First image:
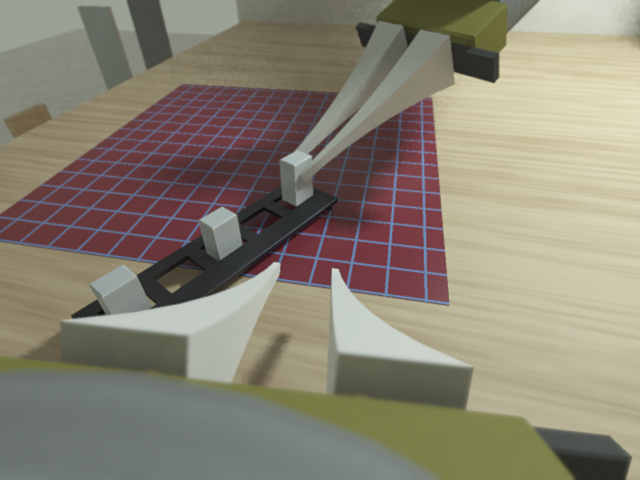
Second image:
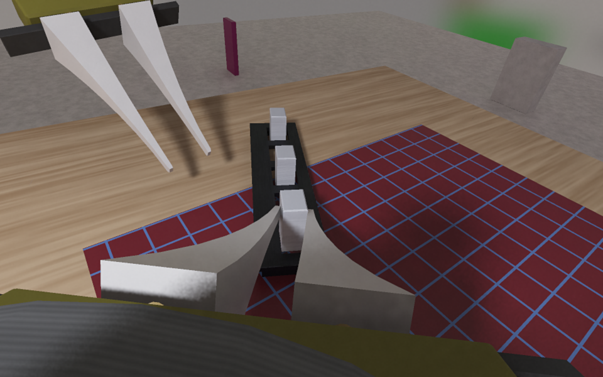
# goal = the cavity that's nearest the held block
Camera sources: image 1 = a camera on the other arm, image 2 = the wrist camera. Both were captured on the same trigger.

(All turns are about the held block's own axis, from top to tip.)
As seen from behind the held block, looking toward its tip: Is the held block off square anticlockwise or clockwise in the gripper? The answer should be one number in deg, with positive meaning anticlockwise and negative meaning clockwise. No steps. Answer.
13.1

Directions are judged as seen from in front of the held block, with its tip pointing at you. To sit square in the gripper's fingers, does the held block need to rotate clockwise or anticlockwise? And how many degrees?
13.1° anticlockwise
